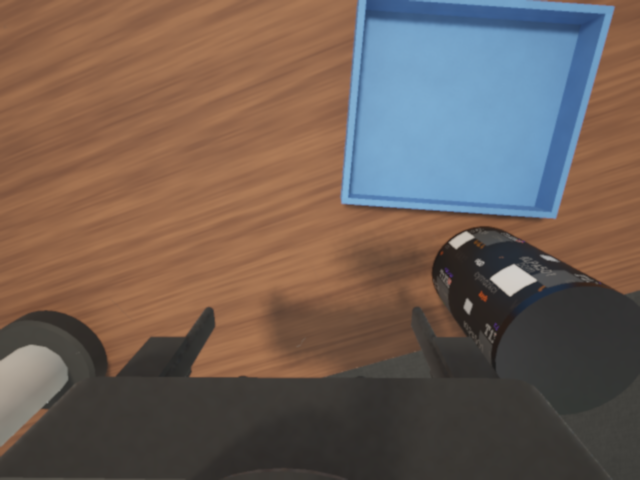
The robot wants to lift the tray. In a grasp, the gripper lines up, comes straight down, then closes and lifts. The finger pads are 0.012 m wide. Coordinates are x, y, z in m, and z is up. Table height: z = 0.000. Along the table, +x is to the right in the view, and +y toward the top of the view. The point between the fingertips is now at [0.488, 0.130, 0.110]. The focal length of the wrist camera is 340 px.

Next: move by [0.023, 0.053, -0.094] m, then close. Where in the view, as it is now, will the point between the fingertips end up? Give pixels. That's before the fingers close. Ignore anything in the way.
[350, 181]

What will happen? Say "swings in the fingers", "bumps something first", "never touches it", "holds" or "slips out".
holds

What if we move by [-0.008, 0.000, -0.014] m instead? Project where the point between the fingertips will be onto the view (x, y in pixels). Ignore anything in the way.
[298, 303]

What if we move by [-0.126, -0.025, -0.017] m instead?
[90, 338]
